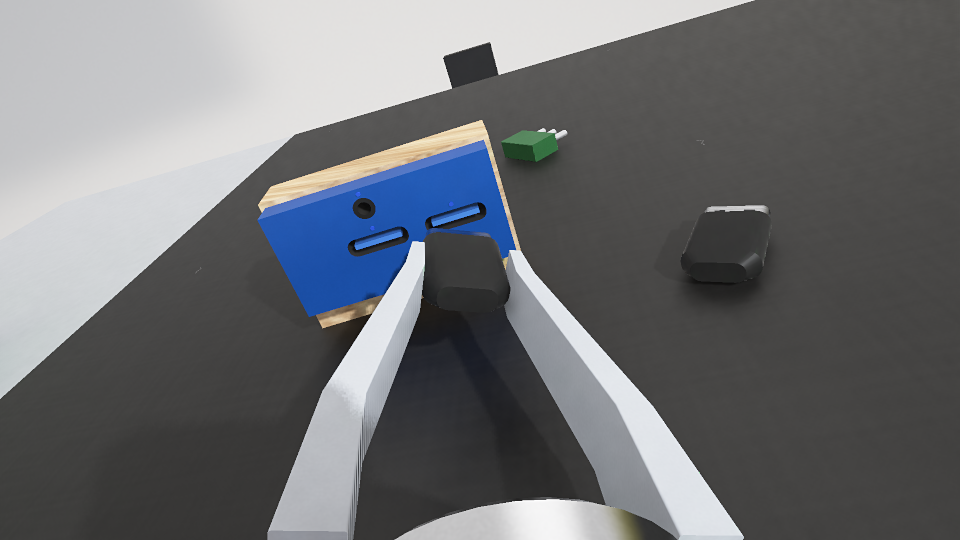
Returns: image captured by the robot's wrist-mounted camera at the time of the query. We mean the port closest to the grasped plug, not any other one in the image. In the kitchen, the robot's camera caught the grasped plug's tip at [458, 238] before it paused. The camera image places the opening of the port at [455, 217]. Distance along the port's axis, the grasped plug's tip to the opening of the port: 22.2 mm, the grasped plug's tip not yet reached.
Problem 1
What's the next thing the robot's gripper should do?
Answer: Roll the grasped plug 24 degrees counterclockwise, as seen from its tail end. Then guide it straight in.
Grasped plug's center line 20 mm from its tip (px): [462, 260]
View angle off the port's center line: 23 degrees
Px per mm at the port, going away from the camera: 2.1
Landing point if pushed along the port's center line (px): [455, 217]
